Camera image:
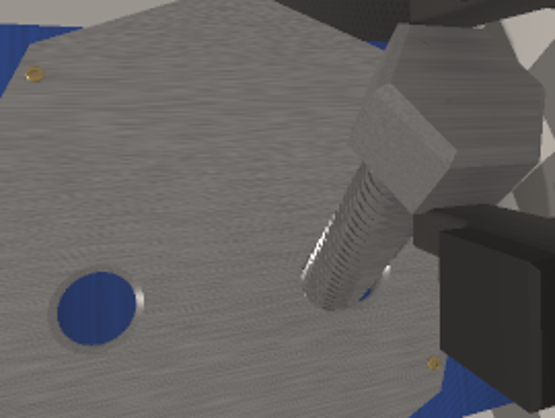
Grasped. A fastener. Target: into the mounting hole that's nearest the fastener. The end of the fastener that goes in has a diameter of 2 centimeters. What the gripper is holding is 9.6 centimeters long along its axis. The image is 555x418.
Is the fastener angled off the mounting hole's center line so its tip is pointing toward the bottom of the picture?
yes
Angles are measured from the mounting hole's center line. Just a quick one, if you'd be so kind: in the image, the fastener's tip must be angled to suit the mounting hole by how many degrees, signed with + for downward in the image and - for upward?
-21°
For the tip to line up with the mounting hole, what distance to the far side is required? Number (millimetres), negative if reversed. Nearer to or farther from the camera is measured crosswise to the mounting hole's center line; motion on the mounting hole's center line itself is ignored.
+17.9
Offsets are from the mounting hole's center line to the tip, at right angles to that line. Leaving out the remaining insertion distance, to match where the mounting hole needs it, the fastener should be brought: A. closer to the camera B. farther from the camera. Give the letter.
B
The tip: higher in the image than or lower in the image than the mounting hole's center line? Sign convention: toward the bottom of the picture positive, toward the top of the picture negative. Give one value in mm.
+2.8
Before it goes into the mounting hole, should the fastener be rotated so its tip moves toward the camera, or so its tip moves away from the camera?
It should be rotated so its tip moves toward the camera.
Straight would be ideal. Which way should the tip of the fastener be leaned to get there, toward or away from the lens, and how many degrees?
Toward the lens, 3°
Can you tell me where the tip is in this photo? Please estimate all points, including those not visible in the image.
[331, 280]
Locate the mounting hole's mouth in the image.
[357, 271]
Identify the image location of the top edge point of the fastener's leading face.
[330, 252]
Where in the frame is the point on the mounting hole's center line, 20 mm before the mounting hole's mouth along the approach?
[379, 271]
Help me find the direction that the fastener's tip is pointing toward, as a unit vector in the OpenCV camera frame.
[-0.35, 0.57, 0.75]
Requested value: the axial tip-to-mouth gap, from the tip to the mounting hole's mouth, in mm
25.6
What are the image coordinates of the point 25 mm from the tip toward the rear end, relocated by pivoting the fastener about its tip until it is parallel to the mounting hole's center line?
[362, 281]
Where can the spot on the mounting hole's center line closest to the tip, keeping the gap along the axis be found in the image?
[386, 271]
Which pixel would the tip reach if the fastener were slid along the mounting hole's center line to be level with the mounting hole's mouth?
[307, 280]
